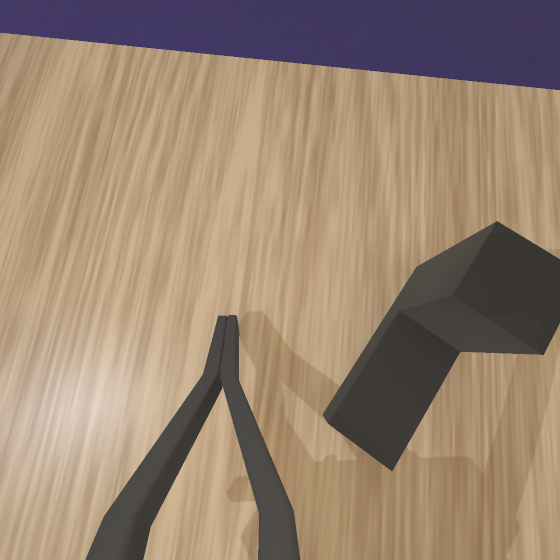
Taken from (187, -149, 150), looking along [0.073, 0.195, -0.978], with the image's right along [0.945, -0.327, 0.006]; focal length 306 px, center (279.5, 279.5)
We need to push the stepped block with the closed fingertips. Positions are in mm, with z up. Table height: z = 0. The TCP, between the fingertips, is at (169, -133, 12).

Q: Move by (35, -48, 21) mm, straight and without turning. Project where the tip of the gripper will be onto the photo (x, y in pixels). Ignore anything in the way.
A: (353, 415)

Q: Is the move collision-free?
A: Yes.
